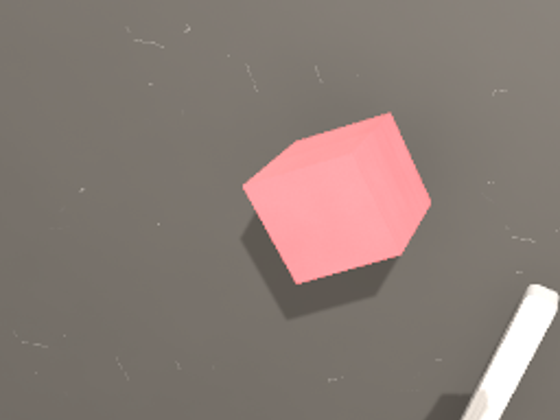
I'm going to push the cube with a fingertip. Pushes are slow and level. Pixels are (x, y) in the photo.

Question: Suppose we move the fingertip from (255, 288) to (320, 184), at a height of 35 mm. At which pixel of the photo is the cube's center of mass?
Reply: (345, 195)

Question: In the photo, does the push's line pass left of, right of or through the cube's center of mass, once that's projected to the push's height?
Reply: Left of it

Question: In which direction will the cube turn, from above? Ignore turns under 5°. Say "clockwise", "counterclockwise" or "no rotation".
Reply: clockwise
